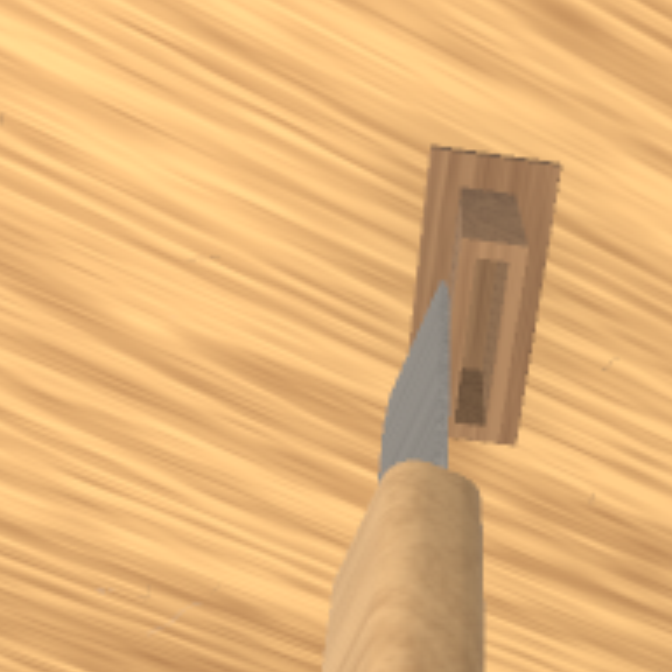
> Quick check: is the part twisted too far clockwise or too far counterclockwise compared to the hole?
clockwise
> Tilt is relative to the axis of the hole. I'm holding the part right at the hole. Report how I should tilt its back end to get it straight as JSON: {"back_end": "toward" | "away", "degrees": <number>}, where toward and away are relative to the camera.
{"back_end": "toward", "degrees": 12}
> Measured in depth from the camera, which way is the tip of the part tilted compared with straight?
Toward the camera
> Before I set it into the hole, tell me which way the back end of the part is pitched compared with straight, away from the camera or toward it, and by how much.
Away from the camera by 12°
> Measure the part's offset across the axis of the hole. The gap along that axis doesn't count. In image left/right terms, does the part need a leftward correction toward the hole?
No
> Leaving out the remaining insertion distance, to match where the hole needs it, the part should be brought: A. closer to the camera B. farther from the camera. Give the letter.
B
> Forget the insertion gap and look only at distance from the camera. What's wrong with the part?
Too close to the camera.
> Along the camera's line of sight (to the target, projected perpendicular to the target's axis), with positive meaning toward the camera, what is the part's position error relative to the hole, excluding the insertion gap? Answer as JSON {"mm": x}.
{"mm": 1.0}
